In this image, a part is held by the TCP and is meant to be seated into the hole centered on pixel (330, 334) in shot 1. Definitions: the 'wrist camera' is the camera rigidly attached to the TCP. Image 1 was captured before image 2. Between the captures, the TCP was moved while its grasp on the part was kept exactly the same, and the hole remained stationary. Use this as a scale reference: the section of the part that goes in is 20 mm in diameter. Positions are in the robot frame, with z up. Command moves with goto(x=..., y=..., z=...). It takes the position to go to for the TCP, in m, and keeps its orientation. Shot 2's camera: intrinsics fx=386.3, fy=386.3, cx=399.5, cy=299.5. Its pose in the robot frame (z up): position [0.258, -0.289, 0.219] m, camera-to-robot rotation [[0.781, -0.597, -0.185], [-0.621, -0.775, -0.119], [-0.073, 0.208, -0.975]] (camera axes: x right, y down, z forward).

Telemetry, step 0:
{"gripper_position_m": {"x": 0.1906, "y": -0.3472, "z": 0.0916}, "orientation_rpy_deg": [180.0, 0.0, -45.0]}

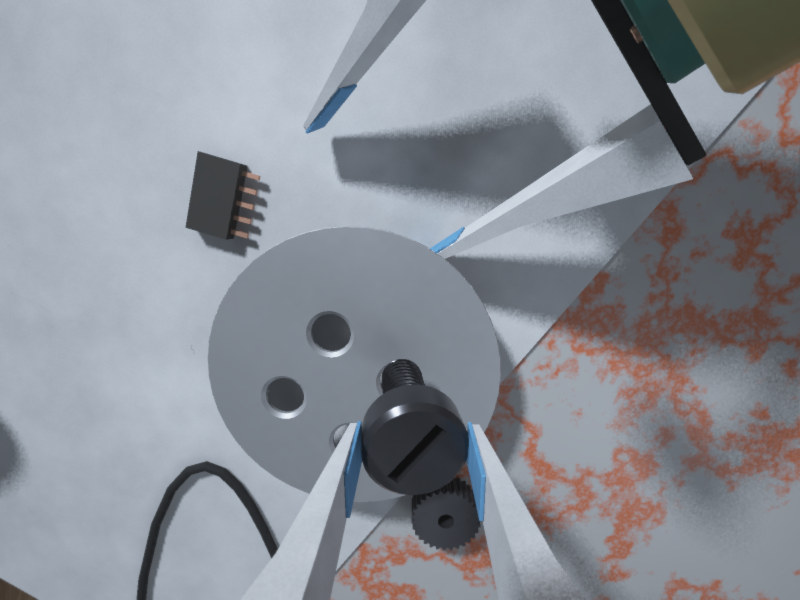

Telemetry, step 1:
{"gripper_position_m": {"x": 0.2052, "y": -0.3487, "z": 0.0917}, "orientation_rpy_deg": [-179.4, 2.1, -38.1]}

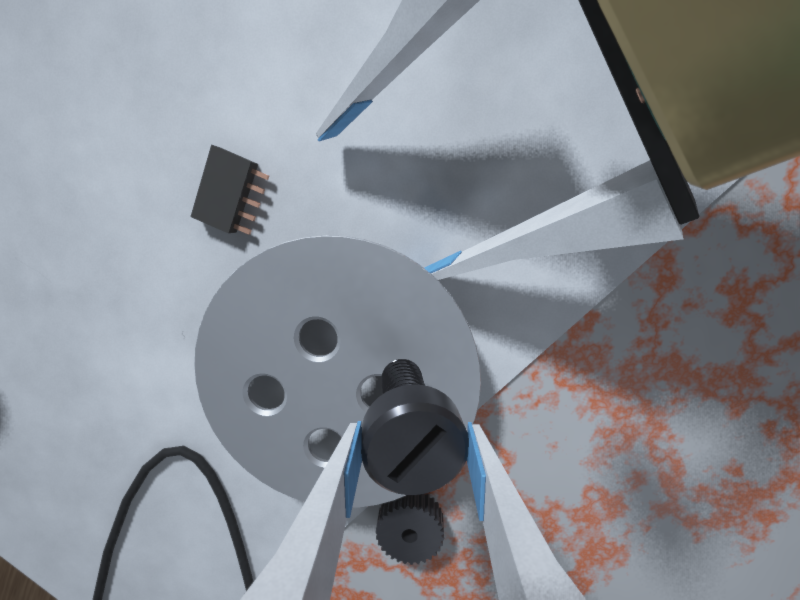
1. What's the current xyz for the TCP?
{"x": 0.2052, "y": -0.3487, "z": 0.0917}

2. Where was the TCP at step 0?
{"x": 0.1906, "y": -0.3472, "z": 0.0916}

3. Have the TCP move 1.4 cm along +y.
goto(x=0.2052, y=-0.3347, z=0.0917)
